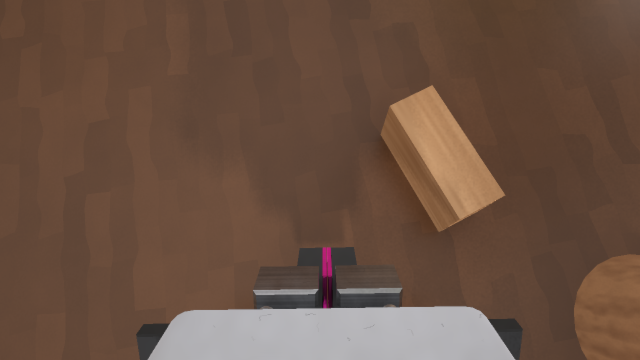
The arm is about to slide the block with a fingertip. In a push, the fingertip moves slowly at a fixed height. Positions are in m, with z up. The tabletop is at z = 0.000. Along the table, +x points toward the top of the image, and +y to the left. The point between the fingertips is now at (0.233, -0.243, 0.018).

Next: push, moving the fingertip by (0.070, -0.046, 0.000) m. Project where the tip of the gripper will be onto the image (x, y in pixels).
(430, 107)

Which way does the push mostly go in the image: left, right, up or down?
up

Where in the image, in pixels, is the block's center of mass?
(435, 161)

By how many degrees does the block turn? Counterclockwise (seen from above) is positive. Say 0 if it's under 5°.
-27
